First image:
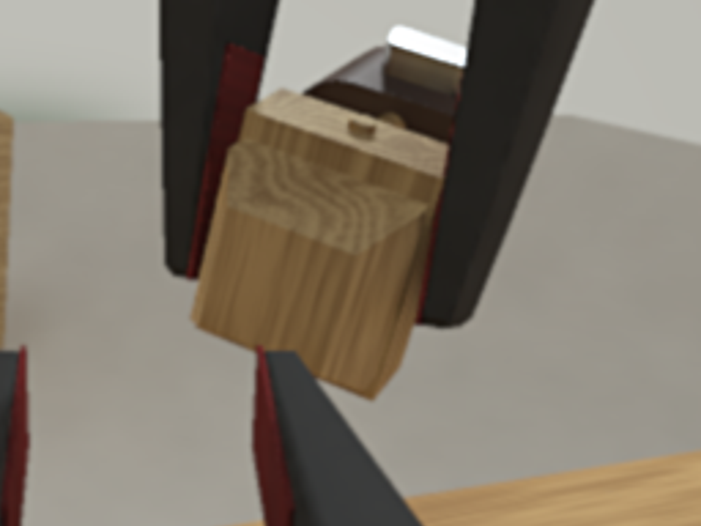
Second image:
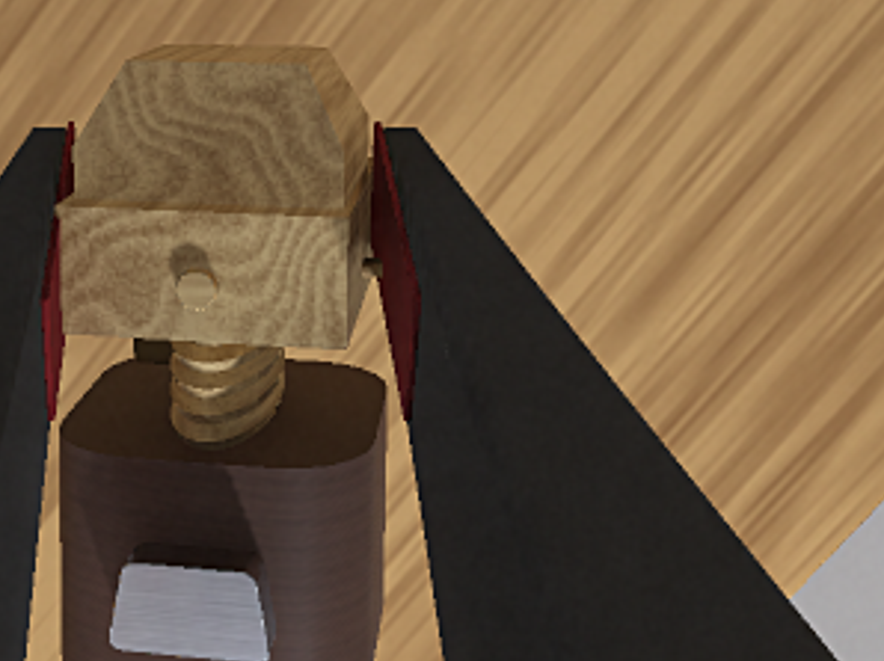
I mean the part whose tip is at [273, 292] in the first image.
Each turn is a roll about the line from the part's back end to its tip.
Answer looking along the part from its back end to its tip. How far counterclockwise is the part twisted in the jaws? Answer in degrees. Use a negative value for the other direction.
11.5
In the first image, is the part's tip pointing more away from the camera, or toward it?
toward
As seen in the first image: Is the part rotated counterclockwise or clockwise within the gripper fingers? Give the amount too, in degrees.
clockwise, 11.5°
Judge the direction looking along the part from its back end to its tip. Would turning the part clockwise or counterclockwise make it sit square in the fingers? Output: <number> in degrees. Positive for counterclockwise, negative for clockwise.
-11.5
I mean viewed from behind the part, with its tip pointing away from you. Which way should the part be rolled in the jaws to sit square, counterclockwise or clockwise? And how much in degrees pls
clockwise, 11.5°
